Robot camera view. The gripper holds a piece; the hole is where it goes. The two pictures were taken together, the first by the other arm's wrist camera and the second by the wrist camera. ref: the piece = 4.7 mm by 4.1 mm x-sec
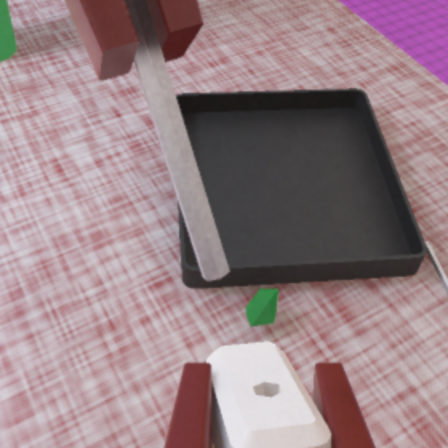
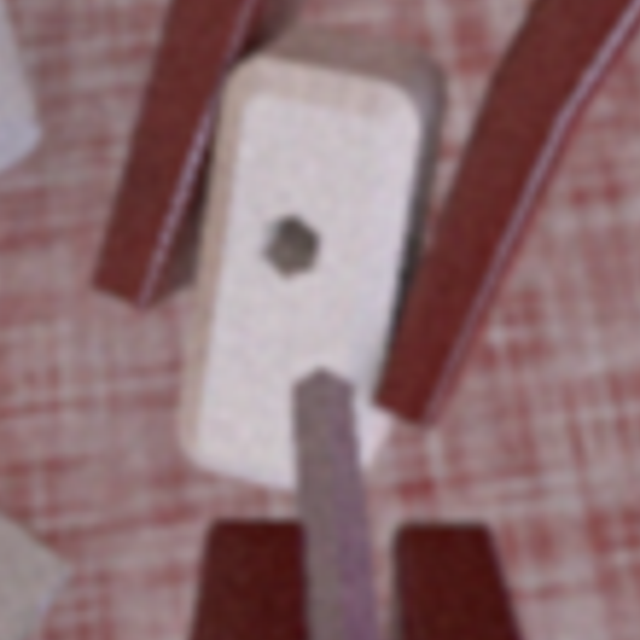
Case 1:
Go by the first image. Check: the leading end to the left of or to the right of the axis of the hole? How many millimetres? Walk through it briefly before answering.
Leading end at (216, 275), hole at (267, 389)
Gap along the axis ≈ 19.0 mm
Pushed straight in, it lands at (220, 384)
Its miss has a component of 47.1 px to the left
Scale that way ≈ 6.05 px/mm
Offset = 47.1 / 6.05 = 7.8 mm
So: 7.8 mm left
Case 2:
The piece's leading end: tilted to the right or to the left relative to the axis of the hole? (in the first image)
right
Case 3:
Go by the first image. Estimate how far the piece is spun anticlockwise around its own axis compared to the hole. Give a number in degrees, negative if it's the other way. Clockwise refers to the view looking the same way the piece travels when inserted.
7
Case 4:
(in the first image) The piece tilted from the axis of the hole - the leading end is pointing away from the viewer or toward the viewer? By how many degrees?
2° away
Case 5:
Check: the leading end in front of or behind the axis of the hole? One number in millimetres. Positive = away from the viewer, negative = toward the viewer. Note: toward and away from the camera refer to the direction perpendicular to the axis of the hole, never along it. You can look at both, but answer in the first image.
2.0
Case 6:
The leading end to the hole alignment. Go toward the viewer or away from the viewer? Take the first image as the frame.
toward
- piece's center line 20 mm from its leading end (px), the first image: (179, 157)
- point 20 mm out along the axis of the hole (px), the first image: (265, 272)
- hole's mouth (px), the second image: (290, 246)
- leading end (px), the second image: (322, 397)
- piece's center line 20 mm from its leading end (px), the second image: (332, 539)
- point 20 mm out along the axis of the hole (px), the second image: (219, 331)
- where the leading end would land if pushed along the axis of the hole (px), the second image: (377, 308)
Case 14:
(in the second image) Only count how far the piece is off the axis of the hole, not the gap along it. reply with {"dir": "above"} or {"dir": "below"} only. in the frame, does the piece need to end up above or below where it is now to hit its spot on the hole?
{"dir": "above"}
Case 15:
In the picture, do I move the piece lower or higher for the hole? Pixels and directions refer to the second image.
Move it higher in the picture.
